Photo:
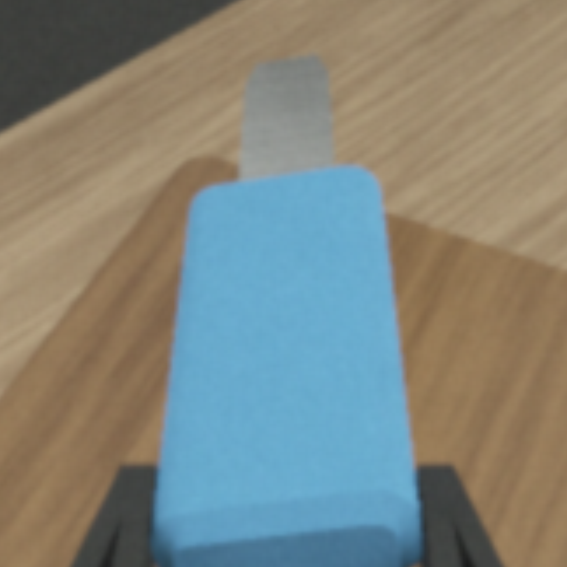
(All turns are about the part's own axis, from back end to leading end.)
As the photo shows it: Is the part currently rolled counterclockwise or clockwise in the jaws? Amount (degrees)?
counterclockwise, 9°
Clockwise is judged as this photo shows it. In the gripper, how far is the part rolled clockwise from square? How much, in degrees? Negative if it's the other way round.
-9
